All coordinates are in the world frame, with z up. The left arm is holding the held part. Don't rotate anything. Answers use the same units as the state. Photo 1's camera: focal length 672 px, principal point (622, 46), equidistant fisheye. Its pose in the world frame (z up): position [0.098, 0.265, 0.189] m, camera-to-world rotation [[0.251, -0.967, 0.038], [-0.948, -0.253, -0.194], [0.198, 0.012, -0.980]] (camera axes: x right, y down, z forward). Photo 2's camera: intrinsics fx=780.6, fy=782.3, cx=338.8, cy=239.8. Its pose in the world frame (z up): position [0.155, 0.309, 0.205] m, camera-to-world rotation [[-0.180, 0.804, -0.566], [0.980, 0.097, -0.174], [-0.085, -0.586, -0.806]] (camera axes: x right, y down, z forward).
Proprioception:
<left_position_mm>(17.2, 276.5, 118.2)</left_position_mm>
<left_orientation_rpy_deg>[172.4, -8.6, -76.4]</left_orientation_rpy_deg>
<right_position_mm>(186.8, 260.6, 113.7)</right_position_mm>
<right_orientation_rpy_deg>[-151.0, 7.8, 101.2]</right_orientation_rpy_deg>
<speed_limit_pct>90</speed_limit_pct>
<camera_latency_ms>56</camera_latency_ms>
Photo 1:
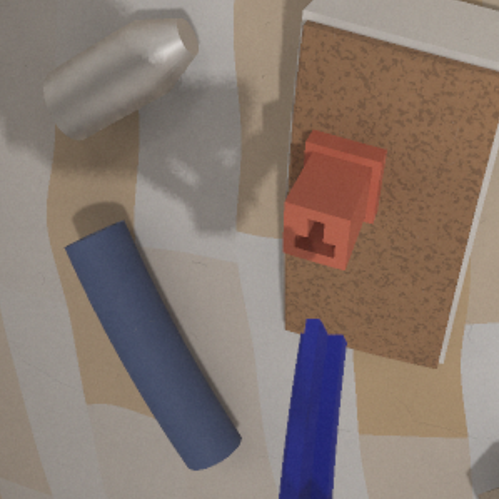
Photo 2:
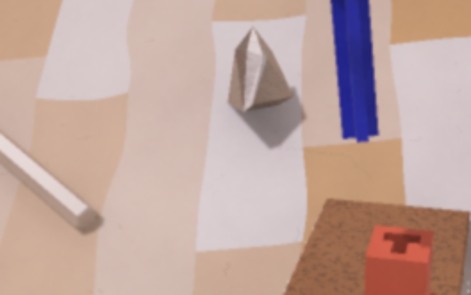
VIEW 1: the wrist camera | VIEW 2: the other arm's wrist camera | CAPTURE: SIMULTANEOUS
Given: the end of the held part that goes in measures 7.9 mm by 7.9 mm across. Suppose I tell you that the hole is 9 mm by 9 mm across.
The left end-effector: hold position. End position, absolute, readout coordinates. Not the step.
(17.2, 276.5, 118.2)

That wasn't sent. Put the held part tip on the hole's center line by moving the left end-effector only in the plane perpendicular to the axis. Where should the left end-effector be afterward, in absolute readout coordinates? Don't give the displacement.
(12.5, 285.2, 116.2)
